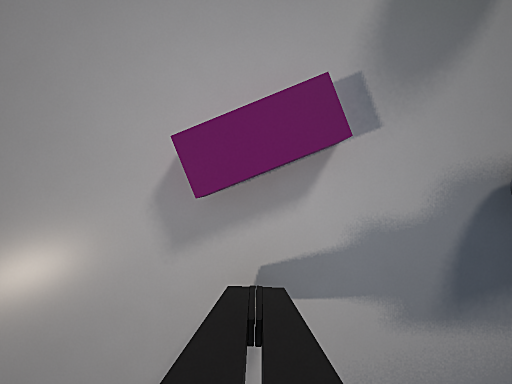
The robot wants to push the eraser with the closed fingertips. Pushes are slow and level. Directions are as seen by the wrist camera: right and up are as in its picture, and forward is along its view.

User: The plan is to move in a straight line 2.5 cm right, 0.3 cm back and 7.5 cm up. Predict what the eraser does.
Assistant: It slides, and turns counterclockwise by about 35° (seen from above).
